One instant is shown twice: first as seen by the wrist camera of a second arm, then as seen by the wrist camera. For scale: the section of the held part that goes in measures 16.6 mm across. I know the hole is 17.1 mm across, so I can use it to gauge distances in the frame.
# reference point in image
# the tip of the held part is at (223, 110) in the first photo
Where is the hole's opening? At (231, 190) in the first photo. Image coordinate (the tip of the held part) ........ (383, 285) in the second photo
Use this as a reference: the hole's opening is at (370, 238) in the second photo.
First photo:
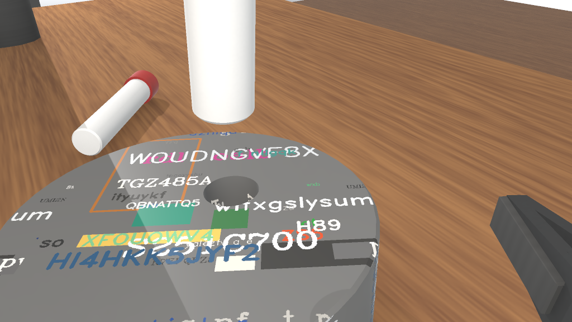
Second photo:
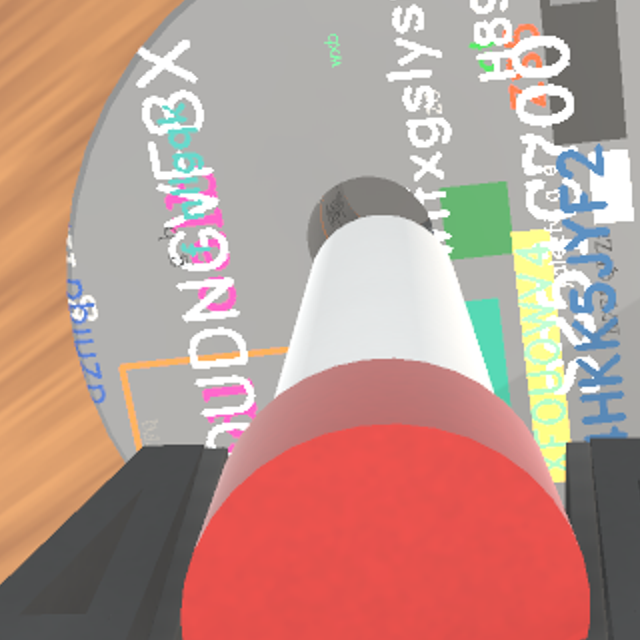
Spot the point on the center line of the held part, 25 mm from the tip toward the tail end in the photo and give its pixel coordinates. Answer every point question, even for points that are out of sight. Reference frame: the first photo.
(220, 17)
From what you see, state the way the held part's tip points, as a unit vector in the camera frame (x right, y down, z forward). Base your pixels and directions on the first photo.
[-0.05, 0.81, 0.58]
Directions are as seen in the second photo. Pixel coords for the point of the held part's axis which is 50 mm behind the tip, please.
(385, 400)
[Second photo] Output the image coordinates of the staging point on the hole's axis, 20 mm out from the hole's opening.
(354, 278)
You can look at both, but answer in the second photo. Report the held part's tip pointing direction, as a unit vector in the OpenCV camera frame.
[-0.12, -0.22, 0.97]
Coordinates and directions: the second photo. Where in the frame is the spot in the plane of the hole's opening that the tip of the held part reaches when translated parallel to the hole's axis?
(401, 227)
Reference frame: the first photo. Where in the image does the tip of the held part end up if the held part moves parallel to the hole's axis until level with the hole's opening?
(233, 198)
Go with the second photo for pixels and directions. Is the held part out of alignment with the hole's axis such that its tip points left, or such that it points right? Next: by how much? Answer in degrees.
left, 5.3°
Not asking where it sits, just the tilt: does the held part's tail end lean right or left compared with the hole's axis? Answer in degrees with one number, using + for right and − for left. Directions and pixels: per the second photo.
5.3
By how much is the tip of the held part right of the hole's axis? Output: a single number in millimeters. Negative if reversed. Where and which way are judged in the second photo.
4.2
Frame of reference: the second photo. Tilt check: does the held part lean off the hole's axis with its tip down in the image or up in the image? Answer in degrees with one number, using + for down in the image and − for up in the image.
5.4
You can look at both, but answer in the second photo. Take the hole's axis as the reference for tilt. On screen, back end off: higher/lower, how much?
Higher, 5.4°
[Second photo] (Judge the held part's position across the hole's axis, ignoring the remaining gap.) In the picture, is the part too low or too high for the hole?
It's too high in the picture.
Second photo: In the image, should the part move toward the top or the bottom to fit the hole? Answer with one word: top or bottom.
bottom
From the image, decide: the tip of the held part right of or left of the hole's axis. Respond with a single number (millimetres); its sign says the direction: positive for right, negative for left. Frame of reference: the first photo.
0.5
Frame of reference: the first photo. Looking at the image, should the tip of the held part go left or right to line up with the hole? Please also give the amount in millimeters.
left, 0.5 mm
